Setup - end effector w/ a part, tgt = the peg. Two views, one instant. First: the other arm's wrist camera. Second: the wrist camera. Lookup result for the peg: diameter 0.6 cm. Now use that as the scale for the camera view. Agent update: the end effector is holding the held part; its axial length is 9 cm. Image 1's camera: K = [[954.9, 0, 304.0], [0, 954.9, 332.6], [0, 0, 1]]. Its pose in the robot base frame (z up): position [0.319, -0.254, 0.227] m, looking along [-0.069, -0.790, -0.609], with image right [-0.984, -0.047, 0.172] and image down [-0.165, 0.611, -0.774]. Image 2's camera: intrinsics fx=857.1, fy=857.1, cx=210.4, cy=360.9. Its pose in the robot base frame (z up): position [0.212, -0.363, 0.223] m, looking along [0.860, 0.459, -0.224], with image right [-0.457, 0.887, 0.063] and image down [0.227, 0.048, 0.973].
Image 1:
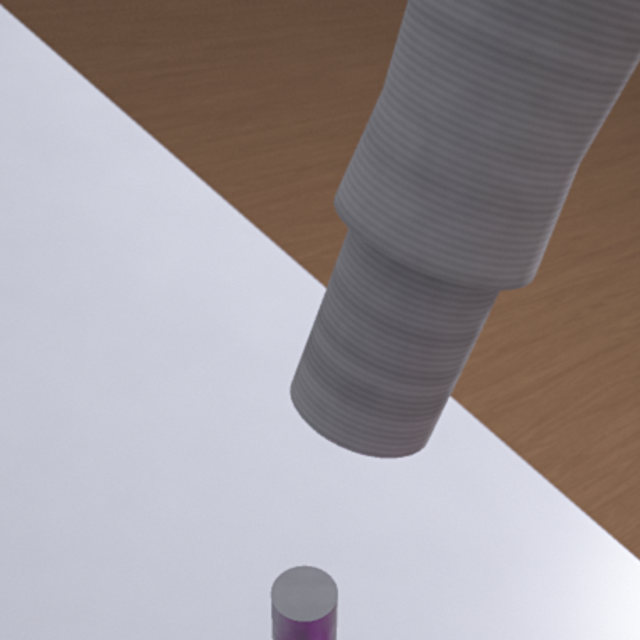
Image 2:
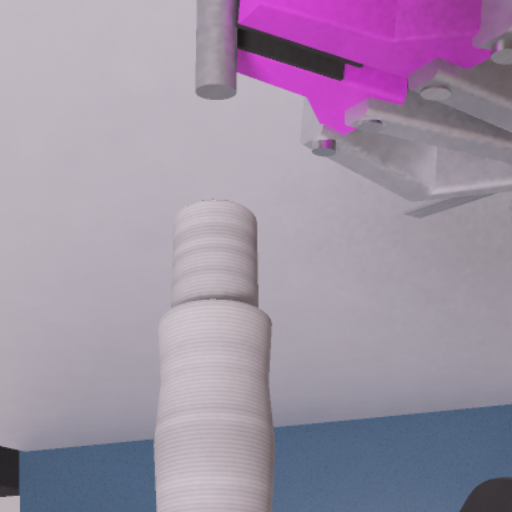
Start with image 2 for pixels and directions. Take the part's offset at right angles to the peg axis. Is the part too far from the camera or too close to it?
Too close to the camera, by 4.6 mm.
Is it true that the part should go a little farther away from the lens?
Yes
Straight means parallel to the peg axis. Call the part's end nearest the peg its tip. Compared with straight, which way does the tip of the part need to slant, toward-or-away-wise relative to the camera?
Toward the camera
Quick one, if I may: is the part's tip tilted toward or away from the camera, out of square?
Away
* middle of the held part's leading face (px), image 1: [359, 412]
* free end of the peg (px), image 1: [304, 592]
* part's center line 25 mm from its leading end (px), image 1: [487, 109]
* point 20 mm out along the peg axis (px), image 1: [304, 428]
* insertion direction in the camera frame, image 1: [0.00, 0.79, 0.61]
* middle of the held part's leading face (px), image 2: [215, 221]
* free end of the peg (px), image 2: [215, 92]
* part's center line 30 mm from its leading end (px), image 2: [214, 429]
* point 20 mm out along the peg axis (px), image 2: [213, 228]
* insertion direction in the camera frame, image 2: [0.02, -1.00, 0.07]
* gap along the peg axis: 20.1 mm
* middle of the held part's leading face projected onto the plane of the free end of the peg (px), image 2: [217, 79]
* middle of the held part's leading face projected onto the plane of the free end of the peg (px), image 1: [351, 577]
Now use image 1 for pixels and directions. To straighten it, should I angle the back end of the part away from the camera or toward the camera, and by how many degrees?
Toward the camera, 8 degrees
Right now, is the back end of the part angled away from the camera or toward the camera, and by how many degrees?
Away from the camera, 8 degrees
